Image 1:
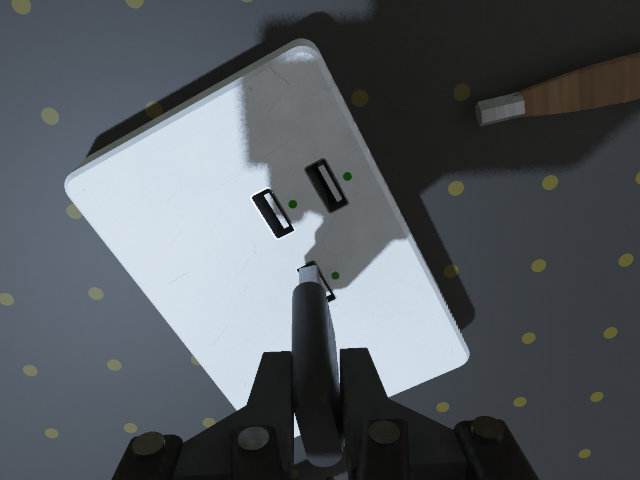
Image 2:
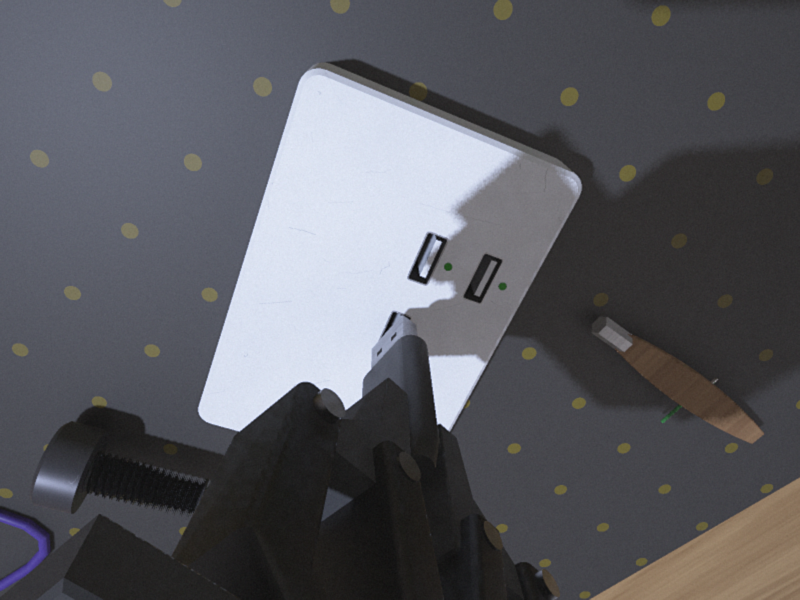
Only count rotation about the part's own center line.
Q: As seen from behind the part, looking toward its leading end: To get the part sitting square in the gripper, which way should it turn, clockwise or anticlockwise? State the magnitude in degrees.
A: Clockwise, 9°
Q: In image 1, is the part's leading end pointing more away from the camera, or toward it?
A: Away
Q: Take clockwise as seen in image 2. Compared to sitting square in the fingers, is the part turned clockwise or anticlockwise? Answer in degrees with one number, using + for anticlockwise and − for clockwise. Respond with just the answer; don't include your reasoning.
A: 9
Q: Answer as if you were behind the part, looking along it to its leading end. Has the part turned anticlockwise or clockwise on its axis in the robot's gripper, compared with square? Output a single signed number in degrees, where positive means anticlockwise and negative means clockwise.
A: 9
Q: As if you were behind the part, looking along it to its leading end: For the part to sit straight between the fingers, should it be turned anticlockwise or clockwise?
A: Clockwise
